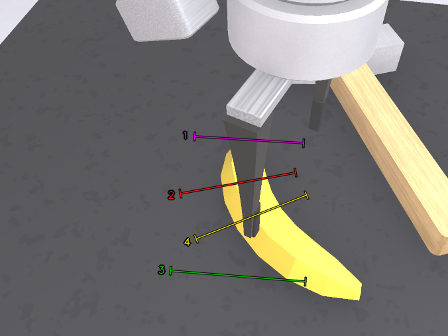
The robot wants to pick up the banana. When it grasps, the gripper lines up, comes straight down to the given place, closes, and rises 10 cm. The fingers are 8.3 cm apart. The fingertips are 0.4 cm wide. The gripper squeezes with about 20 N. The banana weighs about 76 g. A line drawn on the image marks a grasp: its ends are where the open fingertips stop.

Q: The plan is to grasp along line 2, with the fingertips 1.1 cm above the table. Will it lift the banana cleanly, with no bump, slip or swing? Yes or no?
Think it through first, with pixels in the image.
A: Open fingertips: (180, 193) and (295, 172)
Way in: clear.
The fingers overlap it by 1.7 cm from their tips.
Width at the pads: 3.1 cm
Once gripped, the pads press on it head-on.
Weight: about 76 g
Center of mass: (268, 215), 3.3 cm horizontally from the middle of where it's gripped
The pads can hold that.
Answer: Yes
